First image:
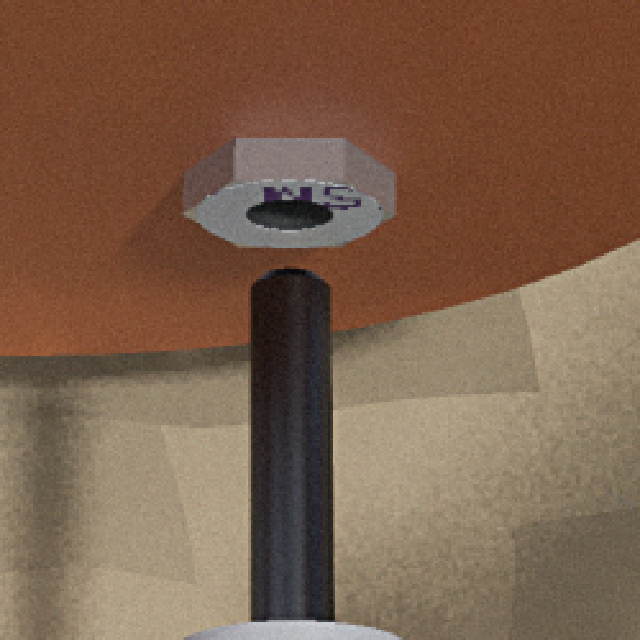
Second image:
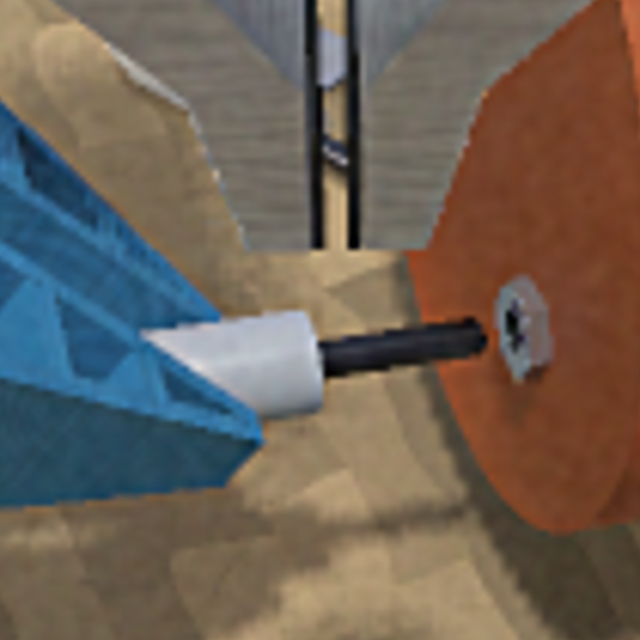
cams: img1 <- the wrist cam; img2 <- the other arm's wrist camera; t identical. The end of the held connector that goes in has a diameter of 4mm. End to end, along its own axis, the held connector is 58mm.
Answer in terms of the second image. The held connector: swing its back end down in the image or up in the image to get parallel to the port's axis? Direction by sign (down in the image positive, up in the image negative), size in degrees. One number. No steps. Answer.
0
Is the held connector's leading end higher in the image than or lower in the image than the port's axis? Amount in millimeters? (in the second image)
0 mm
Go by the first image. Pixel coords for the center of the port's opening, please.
[289, 214]
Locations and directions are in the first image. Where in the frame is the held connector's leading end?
[290, 277]
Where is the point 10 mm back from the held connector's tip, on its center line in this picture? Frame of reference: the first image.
[291, 477]
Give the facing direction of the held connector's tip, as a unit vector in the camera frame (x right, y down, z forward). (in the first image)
[0.01, -0.89, 0.45]
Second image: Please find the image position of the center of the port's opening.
[513, 331]
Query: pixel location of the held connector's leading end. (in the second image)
[482, 336]
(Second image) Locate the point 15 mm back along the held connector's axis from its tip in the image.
[338, 357]
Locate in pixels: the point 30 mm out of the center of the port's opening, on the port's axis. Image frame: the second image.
[222, 374]
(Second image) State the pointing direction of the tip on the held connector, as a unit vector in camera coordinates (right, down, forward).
[0.97, -0.13, 0.19]
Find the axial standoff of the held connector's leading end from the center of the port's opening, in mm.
3
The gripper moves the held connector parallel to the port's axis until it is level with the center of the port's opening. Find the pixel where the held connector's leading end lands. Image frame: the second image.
[513, 331]
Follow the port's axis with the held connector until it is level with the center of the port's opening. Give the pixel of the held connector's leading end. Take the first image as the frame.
[290, 214]
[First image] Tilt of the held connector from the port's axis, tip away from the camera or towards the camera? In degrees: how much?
0°
